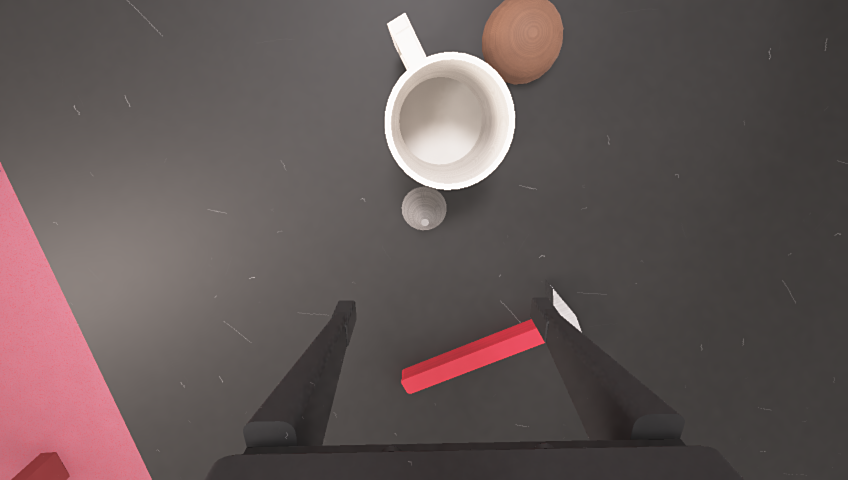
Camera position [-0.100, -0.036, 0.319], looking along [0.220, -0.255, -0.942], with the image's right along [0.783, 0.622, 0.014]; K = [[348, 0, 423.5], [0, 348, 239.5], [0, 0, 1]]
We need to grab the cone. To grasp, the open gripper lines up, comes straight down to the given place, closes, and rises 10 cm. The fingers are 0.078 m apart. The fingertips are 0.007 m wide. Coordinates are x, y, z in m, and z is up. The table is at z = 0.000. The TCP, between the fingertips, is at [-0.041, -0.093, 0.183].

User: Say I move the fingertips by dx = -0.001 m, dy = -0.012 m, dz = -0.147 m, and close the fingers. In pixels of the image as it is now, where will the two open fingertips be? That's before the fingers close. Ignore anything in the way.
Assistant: [376, 227] and [467, 226]

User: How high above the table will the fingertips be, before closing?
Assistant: 0.036 m

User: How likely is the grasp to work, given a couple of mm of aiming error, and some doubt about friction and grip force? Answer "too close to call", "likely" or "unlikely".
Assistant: too close to call
